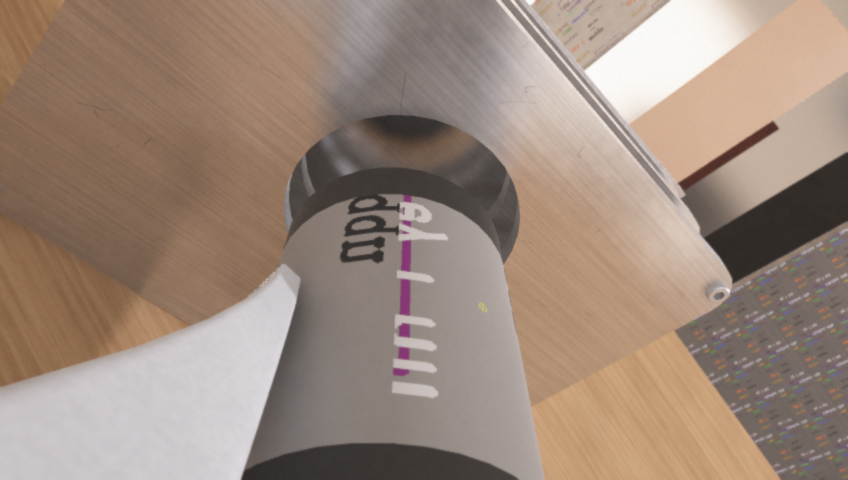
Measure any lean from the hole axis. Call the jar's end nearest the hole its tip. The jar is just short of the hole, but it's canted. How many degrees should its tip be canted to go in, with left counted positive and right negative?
-2°

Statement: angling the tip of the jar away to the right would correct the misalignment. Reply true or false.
true

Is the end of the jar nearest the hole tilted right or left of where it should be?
left

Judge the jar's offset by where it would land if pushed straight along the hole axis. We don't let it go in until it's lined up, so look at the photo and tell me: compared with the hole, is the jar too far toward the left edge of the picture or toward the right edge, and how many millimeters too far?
Toward the left edge, 1.3 mm

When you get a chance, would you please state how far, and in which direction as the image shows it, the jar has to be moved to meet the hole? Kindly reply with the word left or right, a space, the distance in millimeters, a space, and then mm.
right 1.3 mm

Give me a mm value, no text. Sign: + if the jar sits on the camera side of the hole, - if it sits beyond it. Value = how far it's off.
-4.6

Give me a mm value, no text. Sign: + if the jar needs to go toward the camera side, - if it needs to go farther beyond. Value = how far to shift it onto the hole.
4.6
